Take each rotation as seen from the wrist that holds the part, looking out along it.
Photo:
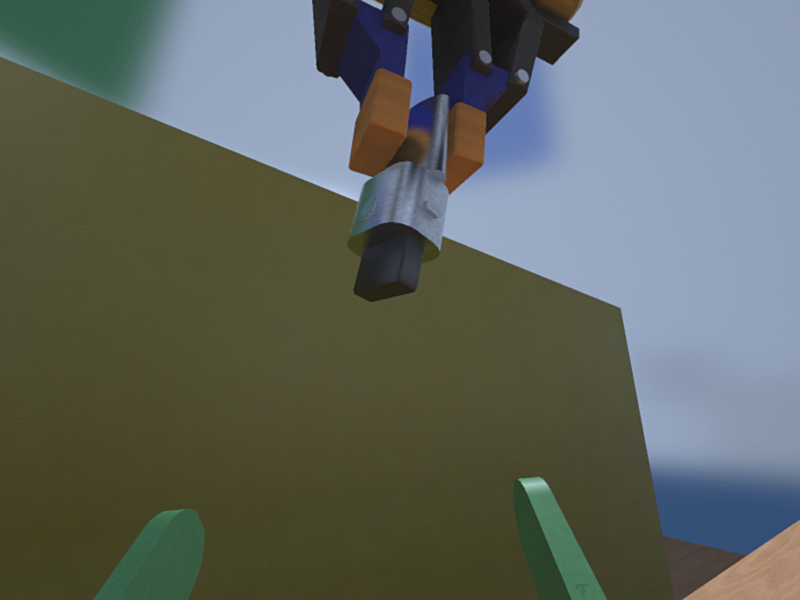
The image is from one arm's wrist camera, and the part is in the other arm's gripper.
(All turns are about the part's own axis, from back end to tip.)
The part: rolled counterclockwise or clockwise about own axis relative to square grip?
counterclockwise

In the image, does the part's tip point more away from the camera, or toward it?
toward

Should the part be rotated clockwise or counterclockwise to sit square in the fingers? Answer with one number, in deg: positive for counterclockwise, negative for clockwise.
-22
